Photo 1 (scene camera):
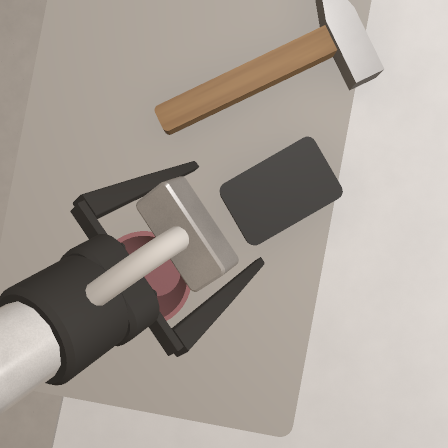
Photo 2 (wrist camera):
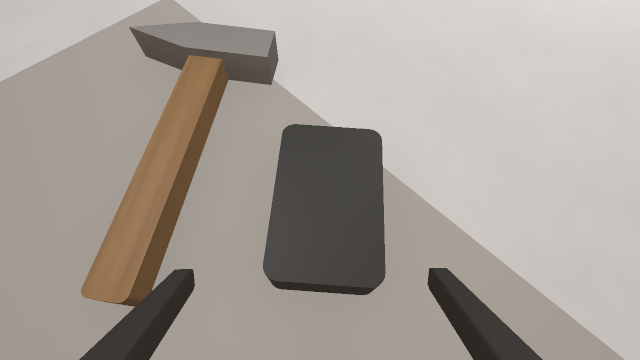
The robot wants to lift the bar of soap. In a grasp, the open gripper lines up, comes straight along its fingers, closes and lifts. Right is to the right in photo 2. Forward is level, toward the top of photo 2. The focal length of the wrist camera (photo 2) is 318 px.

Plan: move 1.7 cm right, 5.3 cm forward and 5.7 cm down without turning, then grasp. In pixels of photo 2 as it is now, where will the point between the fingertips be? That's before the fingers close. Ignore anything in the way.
[341, 202]

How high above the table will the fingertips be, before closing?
1.1 cm

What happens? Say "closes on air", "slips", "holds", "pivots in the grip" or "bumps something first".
holds

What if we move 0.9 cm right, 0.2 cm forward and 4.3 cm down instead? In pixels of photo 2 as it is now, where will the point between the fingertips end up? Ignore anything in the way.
[330, 288]

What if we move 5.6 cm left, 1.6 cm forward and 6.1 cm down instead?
[210, 267]

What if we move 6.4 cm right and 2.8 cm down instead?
[457, 289]

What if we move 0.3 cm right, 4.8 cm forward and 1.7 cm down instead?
[319, 180]
